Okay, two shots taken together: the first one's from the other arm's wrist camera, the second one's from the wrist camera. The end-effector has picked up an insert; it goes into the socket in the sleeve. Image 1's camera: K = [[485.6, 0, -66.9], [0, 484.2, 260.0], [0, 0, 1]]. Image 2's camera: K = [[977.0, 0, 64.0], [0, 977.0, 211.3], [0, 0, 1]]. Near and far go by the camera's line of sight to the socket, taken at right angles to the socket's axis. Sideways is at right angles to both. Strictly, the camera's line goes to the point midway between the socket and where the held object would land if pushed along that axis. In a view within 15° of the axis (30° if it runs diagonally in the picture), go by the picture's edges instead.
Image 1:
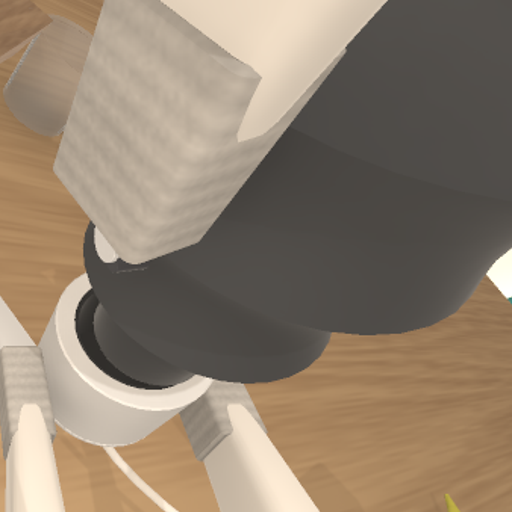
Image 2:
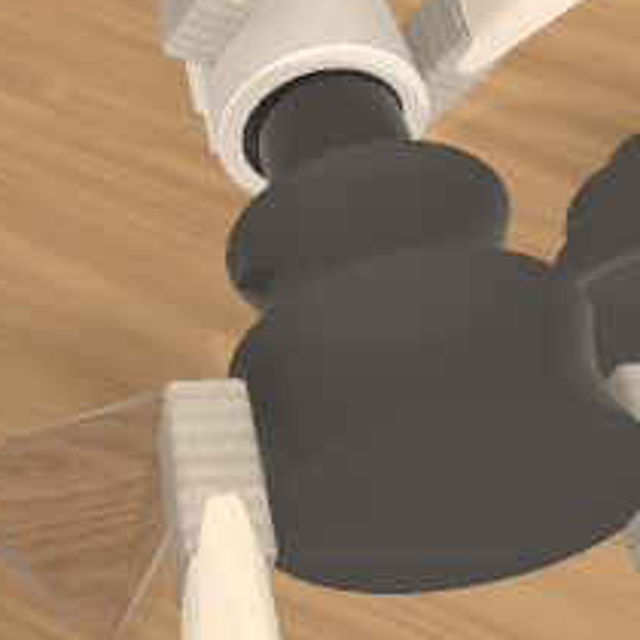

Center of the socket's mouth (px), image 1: (136, 330)
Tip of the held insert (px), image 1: (146, 335)
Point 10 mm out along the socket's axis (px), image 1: (155, 306)
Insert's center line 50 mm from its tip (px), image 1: (310, 143)
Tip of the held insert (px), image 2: (328, 130)
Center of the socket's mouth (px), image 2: (322, 132)
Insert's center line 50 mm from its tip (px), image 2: (418, 406)
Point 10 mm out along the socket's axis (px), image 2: (336, 175)
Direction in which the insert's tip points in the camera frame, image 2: [-0.03, -0.72, 0.70]
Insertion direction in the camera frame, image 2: [-0.03, -0.72, 0.70]
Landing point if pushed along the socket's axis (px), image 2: (325, 120)
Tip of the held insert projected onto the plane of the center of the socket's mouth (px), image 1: (142, 340)
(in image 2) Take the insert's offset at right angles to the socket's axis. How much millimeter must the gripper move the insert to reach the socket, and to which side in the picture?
1.0 mm to the left
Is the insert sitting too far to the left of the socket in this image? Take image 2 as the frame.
No
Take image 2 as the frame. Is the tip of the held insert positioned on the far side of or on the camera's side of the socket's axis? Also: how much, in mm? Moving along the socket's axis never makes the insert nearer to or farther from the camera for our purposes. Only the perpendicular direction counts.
Camera's side, 2.1 mm
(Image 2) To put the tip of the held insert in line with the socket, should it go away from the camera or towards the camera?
Away
